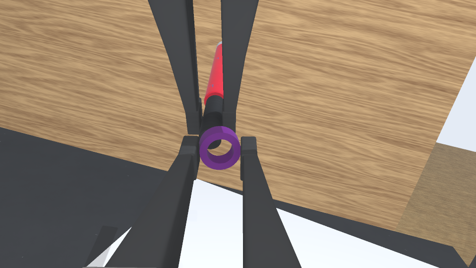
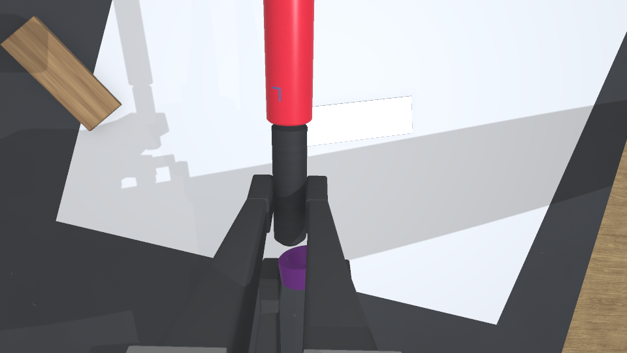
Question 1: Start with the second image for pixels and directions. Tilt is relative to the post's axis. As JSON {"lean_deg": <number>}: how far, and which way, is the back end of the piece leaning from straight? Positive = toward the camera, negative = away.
{"lean_deg": 8}
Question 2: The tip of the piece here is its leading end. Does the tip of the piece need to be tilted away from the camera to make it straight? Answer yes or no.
no
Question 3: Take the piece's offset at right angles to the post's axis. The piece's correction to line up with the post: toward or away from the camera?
Away
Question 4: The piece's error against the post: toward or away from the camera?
Toward
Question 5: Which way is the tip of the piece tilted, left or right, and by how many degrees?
Left, 8 degrees
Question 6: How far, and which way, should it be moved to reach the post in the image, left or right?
4.7 mm left
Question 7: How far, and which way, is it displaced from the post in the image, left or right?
4.7 mm right
